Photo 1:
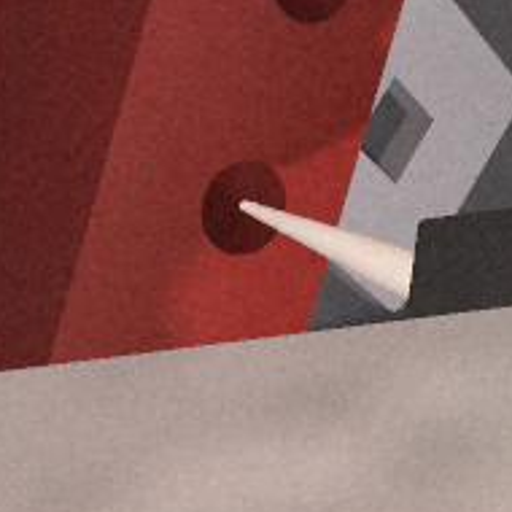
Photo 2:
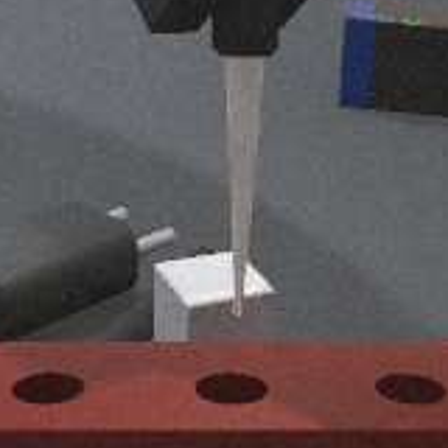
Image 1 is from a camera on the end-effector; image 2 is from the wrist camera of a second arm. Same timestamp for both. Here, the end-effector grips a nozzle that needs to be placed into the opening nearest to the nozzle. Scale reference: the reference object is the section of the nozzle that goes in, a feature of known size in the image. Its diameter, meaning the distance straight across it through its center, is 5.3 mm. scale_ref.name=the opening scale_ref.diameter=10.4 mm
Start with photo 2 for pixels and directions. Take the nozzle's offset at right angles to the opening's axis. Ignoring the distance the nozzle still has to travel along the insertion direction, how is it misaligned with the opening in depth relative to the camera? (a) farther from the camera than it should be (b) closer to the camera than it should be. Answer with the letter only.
a

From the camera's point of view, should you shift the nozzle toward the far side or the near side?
The near side

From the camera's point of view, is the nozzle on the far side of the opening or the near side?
The far side
